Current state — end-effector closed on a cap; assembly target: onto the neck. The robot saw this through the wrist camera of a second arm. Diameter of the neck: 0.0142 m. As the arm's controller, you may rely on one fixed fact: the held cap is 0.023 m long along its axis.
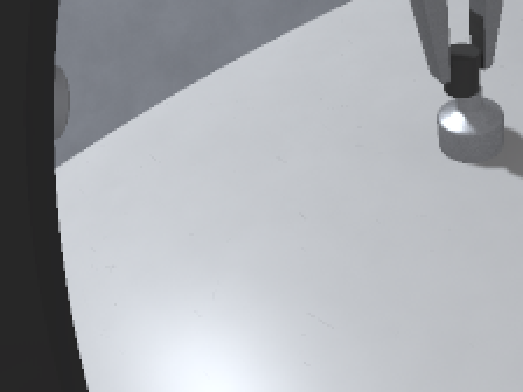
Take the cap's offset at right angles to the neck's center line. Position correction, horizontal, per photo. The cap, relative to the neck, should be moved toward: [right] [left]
Right
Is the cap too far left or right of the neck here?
left
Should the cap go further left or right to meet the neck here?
right
